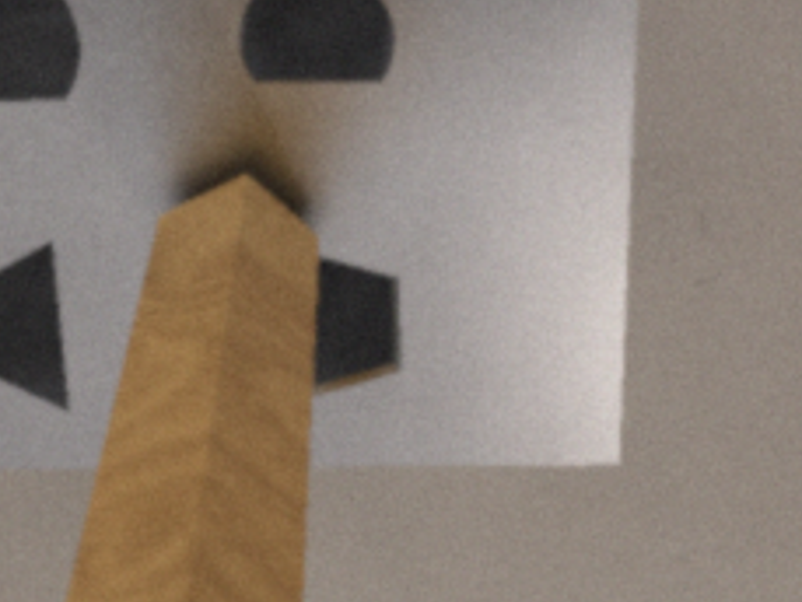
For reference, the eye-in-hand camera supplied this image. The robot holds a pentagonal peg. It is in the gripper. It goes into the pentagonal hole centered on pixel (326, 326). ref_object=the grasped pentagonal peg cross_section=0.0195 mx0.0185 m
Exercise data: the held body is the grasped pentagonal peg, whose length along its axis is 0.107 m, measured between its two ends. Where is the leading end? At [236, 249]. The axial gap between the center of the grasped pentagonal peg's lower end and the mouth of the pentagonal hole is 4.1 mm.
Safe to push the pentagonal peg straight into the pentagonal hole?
No. Roll the pentagonal peg 28 degrees counterclockwise, as seen from its rear end. Move the pentagonal peg 13 mm right and 11 mm away from the camera. Then guide it straight in.
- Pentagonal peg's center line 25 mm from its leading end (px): [221, 355]
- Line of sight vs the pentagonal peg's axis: 27 degrees
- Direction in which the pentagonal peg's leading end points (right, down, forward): [-0.02, -0.37, 0.93]
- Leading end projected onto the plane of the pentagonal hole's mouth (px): [239, 234]
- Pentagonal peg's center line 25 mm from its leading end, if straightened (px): [213, 355]
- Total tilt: 2 degrees
